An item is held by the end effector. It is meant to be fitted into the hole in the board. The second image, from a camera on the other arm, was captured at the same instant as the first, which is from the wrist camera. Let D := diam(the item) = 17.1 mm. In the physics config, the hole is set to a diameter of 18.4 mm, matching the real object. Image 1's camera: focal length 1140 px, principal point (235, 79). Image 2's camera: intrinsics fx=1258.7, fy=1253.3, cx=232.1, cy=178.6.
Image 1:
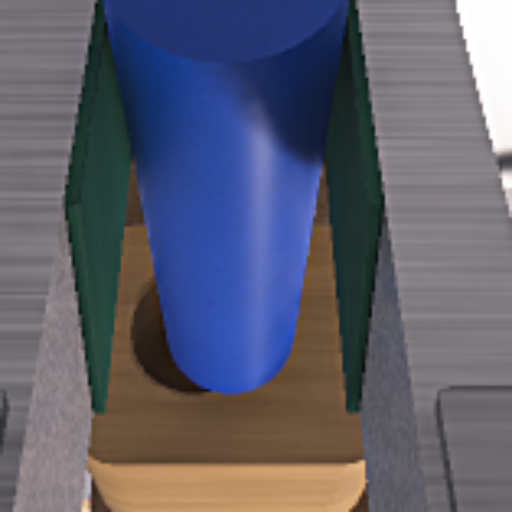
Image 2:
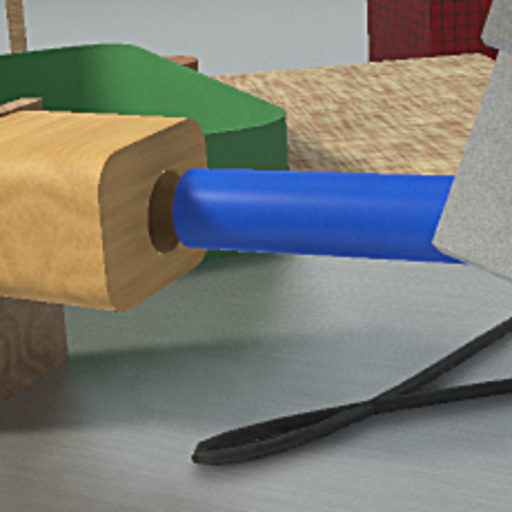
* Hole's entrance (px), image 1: (195, 327)
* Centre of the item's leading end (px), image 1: (230, 329)
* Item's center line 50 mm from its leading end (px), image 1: (228, 182)
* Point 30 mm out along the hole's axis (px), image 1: (187, 247)
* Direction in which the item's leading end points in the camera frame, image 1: [0.00, 0.48, 0.88]
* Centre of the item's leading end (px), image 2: (192, 208)
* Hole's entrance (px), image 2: (170, 212)
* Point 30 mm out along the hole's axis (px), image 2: (295, 223)
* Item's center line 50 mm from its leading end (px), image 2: (416, 217)
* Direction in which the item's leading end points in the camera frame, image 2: [-0.89, -0.03, 0.46]
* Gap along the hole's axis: 9 mm
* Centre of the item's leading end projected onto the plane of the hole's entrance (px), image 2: (158, 205)
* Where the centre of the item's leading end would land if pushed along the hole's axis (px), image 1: (230, 349)
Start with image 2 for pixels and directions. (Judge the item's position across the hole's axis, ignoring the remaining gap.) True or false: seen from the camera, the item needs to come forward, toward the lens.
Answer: False
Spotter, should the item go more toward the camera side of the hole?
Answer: No
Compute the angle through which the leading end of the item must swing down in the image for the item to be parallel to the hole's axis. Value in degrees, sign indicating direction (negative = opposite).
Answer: -2
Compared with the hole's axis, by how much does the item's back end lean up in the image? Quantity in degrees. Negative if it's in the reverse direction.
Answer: +2
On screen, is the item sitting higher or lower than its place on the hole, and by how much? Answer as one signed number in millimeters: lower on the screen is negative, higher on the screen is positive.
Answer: +1 mm
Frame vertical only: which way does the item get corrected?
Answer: Toward the bottom
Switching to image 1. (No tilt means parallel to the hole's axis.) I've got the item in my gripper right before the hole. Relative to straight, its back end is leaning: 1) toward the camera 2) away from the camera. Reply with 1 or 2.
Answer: 1
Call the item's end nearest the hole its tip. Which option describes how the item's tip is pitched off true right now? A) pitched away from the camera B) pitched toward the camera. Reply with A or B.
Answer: A
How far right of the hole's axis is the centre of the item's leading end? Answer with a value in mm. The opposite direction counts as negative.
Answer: +5
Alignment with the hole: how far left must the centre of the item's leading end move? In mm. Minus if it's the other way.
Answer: +5
